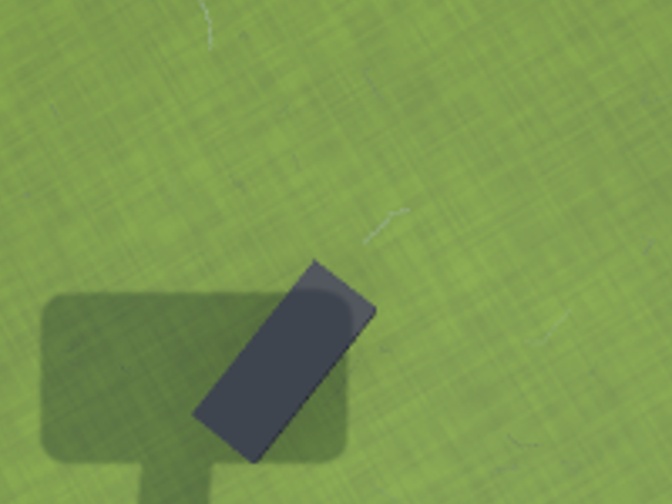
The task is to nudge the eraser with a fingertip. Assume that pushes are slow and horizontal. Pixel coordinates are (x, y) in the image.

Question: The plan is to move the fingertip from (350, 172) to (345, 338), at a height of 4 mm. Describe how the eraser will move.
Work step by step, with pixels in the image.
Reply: In the image, it goes mostly down.
The center of mass is at (285, 363).
The push's line passes right of the center of mass.
Pushing down, right of the center of mass, turns it clockwise.
Answer: It slides, and turns clockwise by about 20° (seen from above).
